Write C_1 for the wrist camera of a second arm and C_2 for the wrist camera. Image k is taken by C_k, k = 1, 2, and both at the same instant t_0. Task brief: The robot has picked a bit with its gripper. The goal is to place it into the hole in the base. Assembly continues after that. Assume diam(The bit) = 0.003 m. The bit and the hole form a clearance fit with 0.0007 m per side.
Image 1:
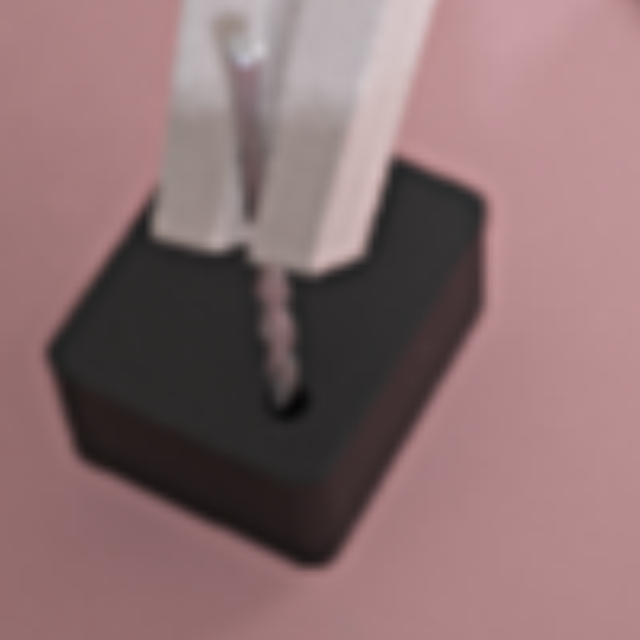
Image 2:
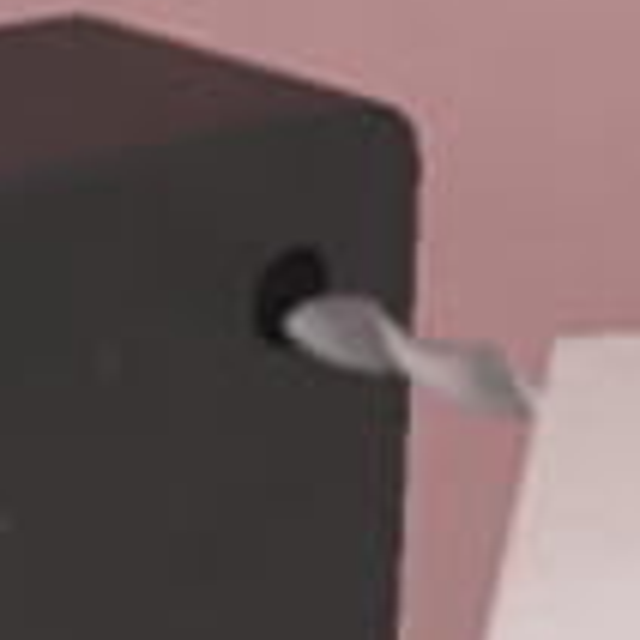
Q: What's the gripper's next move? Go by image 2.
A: It's lined up and straight, so slide it straight in.
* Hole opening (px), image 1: (287, 401)
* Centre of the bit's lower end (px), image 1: (282, 393)
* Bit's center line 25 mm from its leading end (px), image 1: (267, 258)
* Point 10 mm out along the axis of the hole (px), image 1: (282, 351)
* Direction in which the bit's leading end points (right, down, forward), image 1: [0.02, 0.52, 0.85]
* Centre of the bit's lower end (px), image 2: (312, 315)
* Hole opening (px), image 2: (294, 297)
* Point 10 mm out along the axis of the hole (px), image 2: (462, 357)
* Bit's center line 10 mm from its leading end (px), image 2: (481, 377)
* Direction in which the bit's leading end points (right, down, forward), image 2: [-0.78, -0.21, 0.58]
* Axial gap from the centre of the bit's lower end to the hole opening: 1.1 mm
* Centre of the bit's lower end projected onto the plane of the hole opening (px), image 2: (294, 309)
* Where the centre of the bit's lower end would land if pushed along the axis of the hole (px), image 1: (283, 398)
